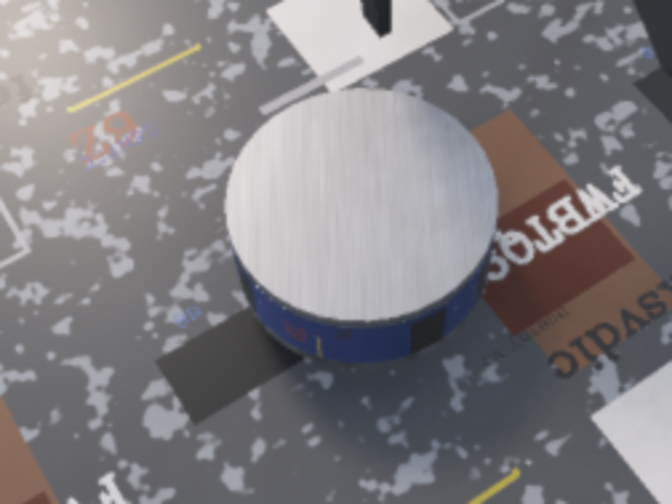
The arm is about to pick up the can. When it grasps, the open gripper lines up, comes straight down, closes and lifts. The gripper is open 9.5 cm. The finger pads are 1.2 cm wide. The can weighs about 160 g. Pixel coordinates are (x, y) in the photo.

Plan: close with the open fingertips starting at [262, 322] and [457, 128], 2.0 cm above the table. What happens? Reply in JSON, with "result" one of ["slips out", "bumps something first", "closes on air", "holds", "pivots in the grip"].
{"result": "holds"}
